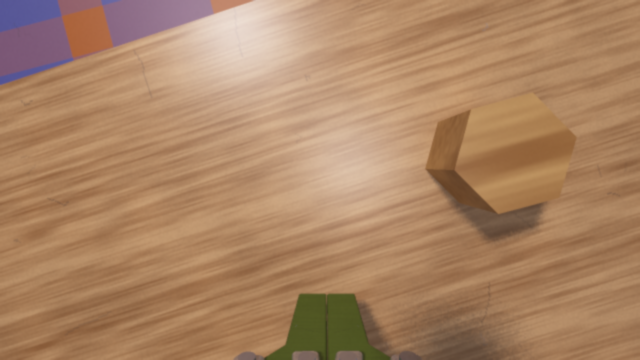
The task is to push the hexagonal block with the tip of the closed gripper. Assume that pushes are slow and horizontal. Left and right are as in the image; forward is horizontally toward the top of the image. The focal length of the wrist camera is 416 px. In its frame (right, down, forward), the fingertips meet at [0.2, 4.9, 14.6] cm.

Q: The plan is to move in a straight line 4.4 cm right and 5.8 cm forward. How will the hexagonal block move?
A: It slides, and turns clockwise by about 35° (seen from above).

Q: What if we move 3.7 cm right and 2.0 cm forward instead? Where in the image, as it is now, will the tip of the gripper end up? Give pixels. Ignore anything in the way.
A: [433, 261]
